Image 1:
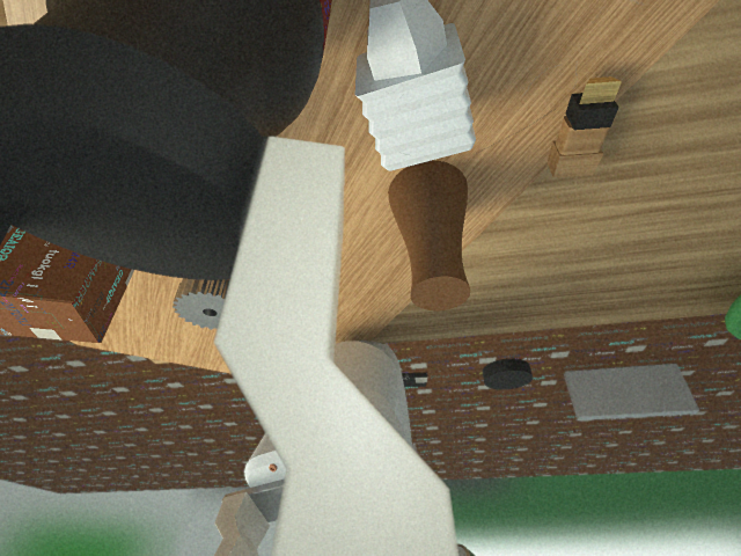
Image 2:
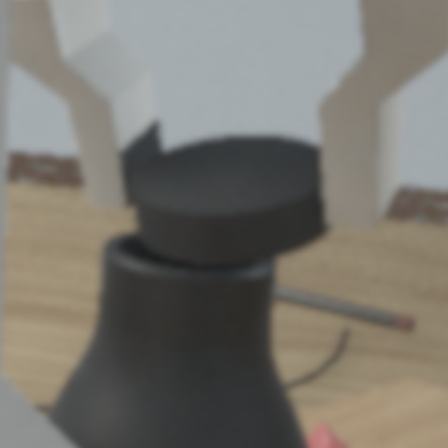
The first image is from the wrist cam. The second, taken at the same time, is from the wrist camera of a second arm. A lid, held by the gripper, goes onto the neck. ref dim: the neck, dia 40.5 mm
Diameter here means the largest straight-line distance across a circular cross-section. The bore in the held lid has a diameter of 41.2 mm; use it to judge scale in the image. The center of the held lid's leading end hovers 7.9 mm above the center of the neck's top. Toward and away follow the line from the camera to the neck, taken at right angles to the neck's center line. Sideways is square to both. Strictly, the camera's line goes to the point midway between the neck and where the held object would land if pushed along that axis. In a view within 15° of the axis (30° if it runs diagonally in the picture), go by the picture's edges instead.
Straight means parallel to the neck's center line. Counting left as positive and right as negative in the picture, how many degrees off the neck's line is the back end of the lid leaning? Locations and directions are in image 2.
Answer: 10°

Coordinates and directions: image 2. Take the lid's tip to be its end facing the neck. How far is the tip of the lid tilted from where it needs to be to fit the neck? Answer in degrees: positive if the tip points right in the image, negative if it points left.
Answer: +10°

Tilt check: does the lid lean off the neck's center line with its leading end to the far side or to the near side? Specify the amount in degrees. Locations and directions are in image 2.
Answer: Far side, 13°

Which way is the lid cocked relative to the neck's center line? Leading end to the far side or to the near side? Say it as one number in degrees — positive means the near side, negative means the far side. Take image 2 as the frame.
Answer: -13

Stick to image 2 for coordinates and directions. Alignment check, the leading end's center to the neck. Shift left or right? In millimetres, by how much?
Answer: Left, 10.0 mm

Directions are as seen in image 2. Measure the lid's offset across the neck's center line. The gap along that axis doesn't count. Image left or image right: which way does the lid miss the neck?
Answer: Image right
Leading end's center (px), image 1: [146, 156]
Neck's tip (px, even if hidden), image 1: [123, 151]
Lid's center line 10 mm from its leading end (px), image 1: [125, 208]
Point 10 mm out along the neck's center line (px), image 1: [101, 187]
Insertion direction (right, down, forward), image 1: [0.00, -0.79, 0.61]
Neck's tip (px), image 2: [188, 249]
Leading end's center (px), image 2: [235, 218]
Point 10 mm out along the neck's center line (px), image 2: [191, 208]
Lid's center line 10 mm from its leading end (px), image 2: [230, 179]
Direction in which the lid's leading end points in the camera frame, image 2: [0.19, 0.92, 0.34]
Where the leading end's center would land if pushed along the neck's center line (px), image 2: [232, 251]
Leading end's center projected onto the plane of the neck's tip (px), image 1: [161, 129]
